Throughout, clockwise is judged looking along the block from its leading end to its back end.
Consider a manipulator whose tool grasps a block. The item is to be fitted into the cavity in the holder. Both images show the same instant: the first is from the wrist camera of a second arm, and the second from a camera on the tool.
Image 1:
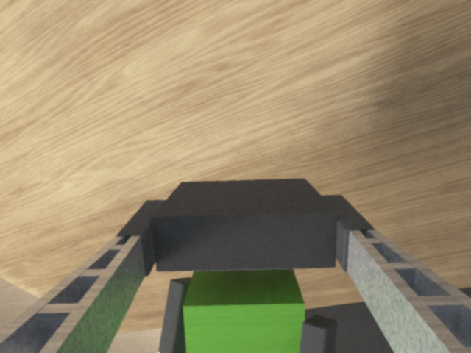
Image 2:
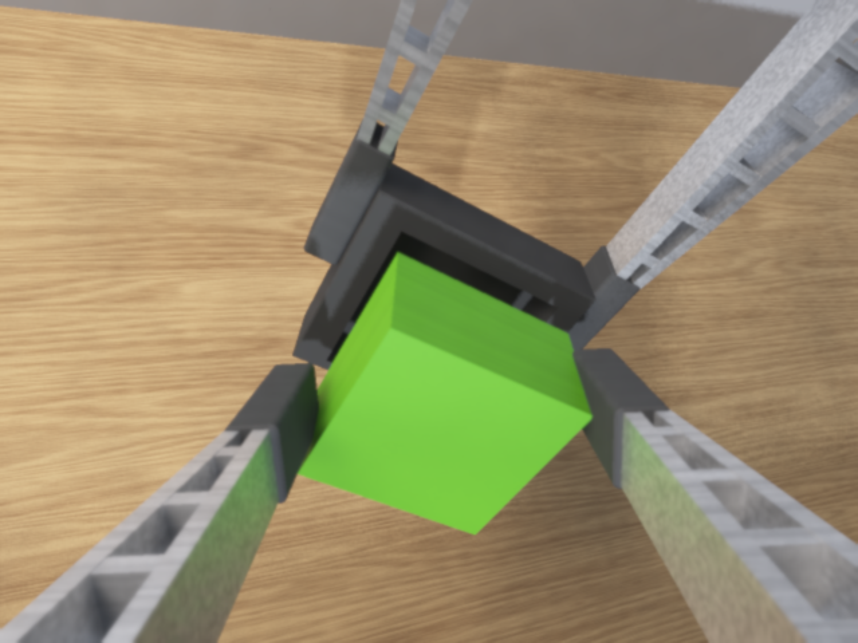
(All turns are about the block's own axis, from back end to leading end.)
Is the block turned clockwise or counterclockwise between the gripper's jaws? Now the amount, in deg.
32 degrees counterclockwise
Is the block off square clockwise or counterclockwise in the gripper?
counterclockwise
